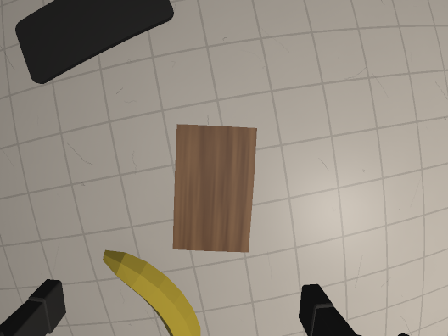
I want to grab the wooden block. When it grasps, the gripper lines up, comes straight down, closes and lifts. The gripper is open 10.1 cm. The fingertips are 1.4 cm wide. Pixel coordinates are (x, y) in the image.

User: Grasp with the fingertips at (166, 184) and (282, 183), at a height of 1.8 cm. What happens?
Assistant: It's held firmly, and lifts cleanly.
